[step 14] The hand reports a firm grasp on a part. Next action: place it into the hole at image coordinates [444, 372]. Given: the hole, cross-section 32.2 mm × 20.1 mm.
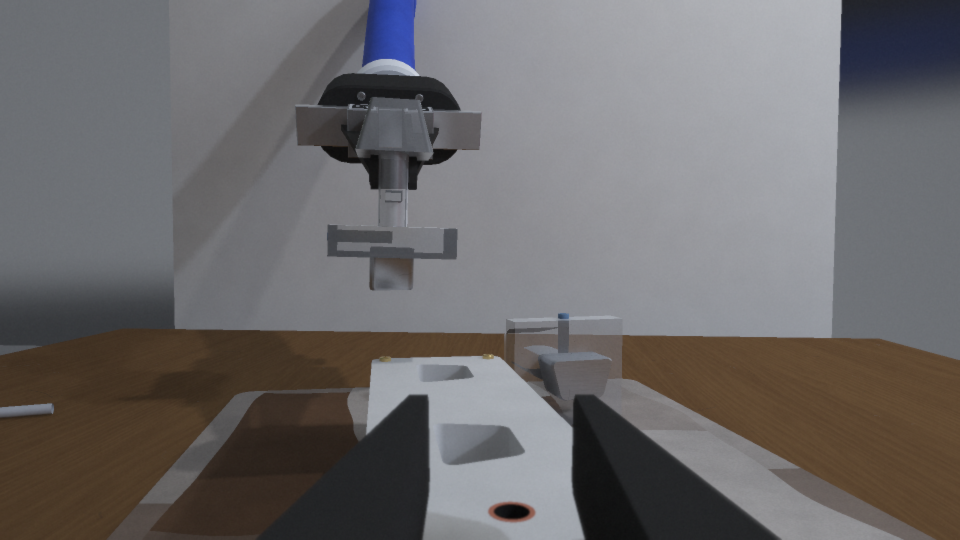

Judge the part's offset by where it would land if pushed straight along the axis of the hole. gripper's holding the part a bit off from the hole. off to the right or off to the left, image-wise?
to the left

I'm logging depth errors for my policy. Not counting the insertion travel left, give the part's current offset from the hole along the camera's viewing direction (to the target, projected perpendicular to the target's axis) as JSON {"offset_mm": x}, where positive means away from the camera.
{"offset_mm": 54.3}
